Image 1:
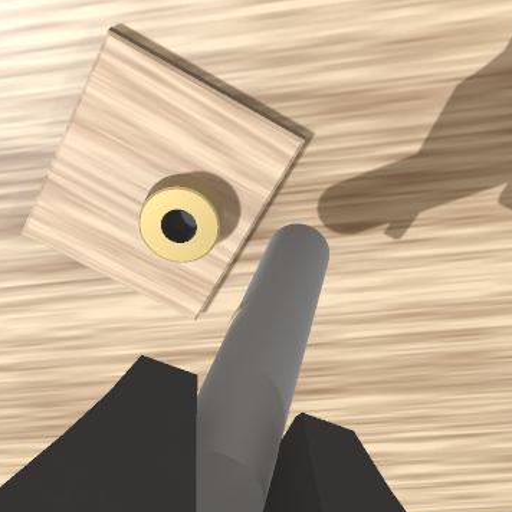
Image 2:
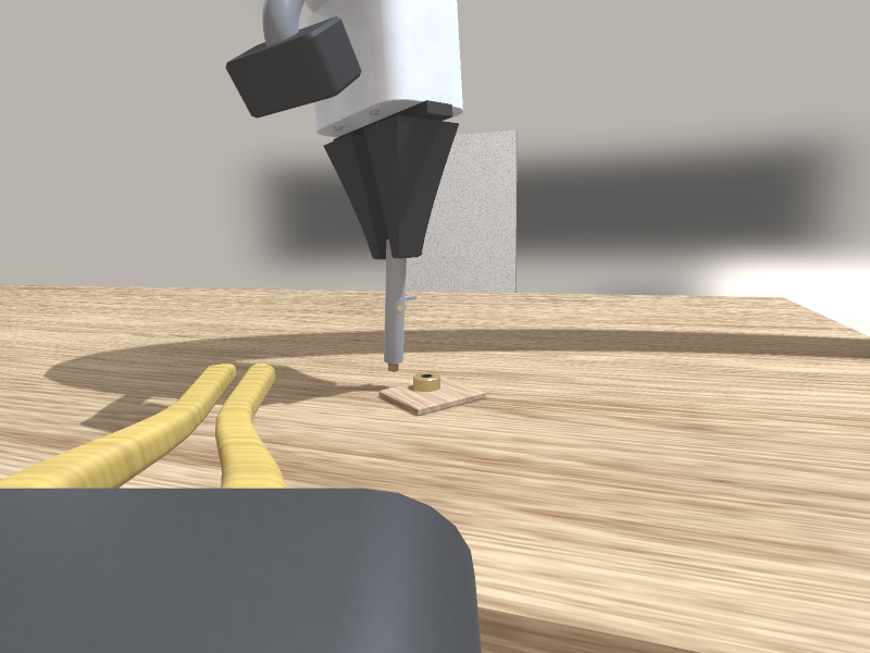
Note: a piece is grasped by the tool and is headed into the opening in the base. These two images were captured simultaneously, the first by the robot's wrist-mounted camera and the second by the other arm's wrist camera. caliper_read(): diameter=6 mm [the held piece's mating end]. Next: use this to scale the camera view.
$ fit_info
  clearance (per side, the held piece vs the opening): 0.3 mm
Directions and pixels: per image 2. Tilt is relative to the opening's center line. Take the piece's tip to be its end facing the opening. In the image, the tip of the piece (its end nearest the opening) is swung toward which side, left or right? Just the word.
left
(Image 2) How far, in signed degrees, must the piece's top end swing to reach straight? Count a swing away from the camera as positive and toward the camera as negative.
+7.2°
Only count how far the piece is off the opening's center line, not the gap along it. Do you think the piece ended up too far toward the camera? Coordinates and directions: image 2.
No
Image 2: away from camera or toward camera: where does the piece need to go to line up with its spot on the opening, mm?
toward camera, 13.1 mm
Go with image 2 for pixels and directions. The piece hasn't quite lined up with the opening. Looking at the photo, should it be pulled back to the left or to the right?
It should be pulled back to the right.
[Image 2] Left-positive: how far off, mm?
18.7 mm
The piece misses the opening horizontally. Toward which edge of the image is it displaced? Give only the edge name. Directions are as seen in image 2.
left
